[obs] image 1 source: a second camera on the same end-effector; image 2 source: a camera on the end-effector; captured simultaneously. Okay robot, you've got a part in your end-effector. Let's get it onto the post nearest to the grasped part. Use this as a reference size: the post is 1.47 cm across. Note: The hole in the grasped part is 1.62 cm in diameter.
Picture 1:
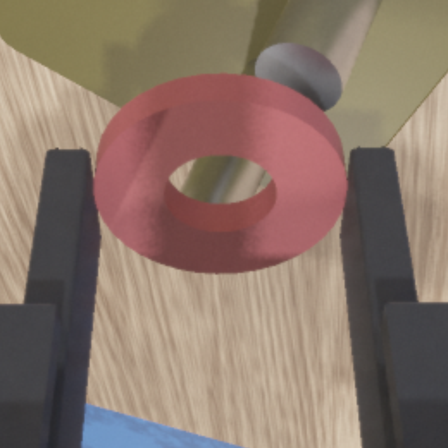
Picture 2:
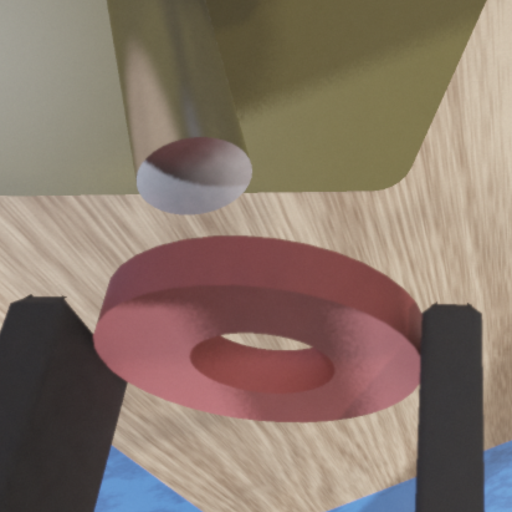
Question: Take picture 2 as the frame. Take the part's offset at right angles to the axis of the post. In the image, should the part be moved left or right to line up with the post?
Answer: Left
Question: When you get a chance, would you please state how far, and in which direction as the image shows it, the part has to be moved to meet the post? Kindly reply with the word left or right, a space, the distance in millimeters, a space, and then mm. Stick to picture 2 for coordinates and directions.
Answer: left 5 mm
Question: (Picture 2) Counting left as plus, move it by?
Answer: 5 mm
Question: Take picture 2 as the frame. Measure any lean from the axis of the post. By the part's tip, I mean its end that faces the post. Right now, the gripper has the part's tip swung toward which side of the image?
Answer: Right
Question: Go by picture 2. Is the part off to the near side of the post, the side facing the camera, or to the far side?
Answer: far
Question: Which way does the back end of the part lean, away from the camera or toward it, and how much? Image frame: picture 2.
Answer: Away from the camera, 4 degrees.
